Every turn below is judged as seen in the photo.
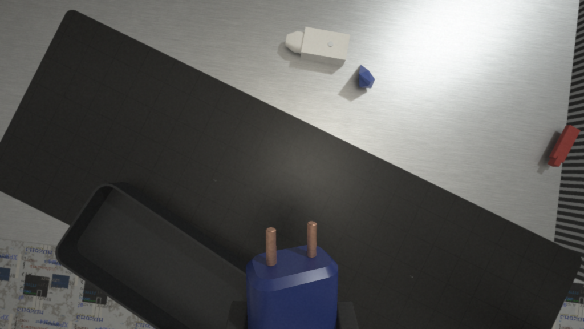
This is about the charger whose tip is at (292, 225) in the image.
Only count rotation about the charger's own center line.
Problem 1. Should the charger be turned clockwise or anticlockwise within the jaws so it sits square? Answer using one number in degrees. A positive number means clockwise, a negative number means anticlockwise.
20

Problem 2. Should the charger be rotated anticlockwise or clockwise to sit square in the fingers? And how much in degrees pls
Clockwise, 20 degrees
